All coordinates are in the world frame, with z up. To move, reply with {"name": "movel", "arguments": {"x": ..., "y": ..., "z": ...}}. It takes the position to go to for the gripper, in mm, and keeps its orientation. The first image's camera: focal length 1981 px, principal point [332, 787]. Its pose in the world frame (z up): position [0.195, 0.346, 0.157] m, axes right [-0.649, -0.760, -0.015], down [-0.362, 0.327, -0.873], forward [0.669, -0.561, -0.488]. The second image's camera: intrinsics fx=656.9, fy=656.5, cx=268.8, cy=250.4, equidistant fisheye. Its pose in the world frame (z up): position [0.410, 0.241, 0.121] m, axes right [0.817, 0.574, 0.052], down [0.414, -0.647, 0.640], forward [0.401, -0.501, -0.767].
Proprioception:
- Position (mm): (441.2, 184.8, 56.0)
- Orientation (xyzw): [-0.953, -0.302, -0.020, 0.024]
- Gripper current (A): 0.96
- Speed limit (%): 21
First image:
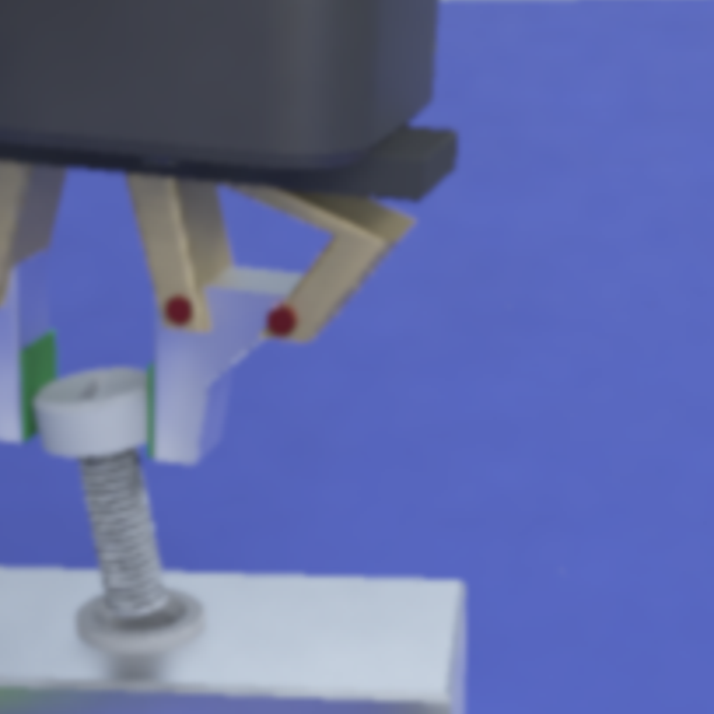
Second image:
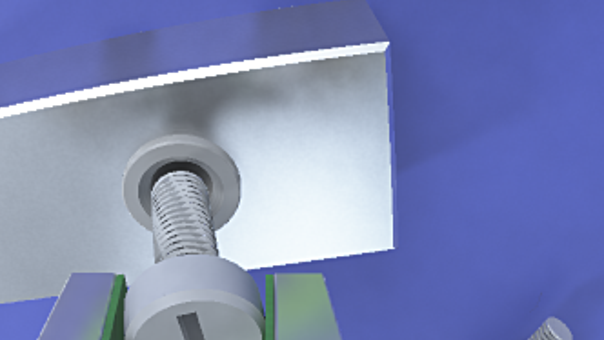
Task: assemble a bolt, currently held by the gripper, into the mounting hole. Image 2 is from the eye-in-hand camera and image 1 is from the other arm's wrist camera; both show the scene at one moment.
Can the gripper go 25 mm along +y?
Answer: {"name": "movel", "arguments": {"x": 441.2, "y": 209.8, "z": 56.0}}

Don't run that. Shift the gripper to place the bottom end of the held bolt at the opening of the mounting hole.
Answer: {"name": "movel", "arguments": {"x": 442.0, "y": 183.8, "z": 54.1}}

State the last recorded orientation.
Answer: [-0.953, -0.302, -0.020, 0.024]
